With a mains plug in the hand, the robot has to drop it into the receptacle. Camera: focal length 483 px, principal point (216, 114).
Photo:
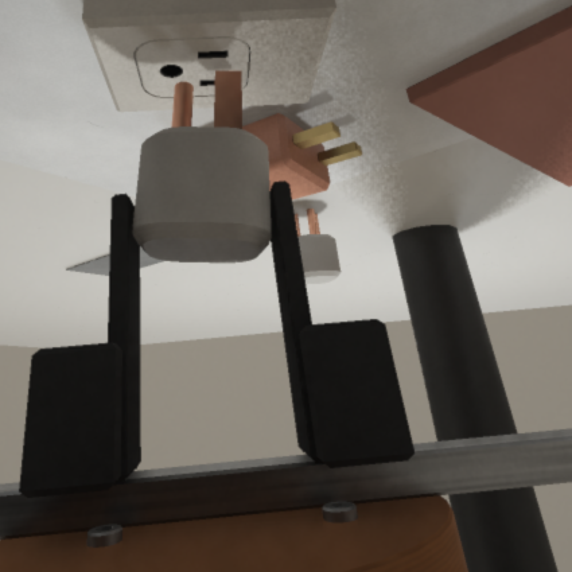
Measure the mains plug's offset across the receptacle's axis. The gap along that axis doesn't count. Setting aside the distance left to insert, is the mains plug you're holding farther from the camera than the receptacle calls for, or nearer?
Nearer
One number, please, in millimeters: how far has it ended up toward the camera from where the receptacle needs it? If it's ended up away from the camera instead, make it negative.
+2.9 mm
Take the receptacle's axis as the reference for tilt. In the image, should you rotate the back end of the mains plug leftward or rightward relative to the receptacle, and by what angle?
Rightward, 4°
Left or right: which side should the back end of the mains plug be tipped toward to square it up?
Right
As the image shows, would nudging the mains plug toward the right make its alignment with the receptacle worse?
Yes
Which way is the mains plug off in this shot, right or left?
It's off to the right.
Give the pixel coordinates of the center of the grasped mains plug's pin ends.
(207, 85)
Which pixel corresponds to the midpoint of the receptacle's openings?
(193, 70)
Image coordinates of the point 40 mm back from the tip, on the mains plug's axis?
(202, 246)
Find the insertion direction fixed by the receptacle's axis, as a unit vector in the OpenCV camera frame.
[-0.05, -0.87, 0.49]
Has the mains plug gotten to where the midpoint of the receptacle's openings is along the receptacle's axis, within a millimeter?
No
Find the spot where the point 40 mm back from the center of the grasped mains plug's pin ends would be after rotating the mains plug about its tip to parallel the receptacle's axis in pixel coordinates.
(215, 246)
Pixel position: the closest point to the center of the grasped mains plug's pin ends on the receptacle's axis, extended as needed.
(194, 92)
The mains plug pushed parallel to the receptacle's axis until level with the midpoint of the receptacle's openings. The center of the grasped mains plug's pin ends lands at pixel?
(206, 63)
